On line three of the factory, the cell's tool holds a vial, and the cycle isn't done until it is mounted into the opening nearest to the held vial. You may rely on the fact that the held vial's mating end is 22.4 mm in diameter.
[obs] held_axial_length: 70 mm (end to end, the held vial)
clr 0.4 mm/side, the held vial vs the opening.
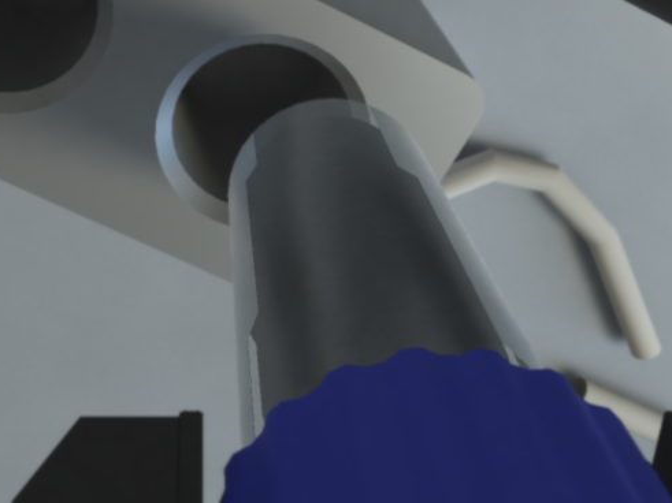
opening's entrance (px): [263, 134]
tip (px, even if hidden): [328, 192]
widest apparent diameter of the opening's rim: 183 px
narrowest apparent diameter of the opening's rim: 166 px
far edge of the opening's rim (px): [280, 214]
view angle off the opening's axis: 26.0°
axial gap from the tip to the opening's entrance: 16.5 mm
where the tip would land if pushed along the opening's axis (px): [311, 128]
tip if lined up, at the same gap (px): [273, 199]

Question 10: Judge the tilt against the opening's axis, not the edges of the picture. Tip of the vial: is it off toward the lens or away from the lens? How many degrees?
Away from the lens, 5.9°
